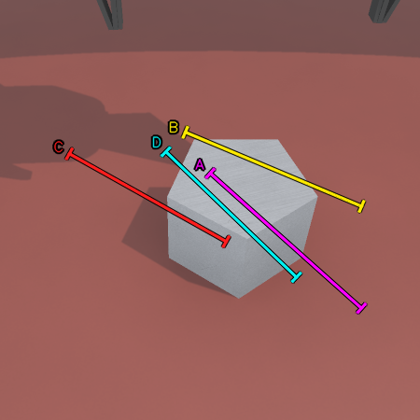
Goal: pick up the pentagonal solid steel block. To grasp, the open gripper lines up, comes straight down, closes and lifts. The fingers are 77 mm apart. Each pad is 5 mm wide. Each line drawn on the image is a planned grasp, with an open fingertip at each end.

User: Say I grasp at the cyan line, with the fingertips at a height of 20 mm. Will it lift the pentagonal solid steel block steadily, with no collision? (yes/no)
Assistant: yes
